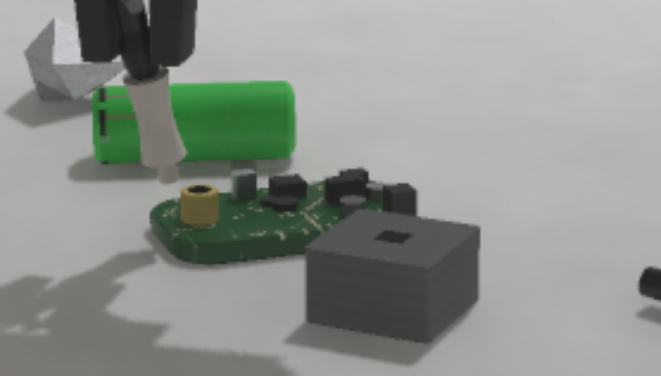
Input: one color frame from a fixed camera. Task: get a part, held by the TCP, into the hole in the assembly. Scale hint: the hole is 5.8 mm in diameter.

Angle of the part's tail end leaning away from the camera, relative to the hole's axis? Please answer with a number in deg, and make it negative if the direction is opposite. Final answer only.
-8.5
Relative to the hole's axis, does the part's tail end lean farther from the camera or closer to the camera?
closer
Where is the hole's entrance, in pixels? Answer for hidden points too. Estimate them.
(199, 189)
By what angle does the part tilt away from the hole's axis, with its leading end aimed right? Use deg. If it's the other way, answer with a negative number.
10.0
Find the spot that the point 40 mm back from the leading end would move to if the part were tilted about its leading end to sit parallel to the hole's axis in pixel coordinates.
(164, 27)
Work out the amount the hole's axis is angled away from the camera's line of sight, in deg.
71.9°
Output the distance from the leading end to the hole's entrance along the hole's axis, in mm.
2 mm
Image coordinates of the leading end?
(169, 180)
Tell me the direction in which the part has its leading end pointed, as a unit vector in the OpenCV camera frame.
[0.21, 0.87, 0.45]
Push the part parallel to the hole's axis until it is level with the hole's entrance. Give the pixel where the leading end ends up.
(169, 189)
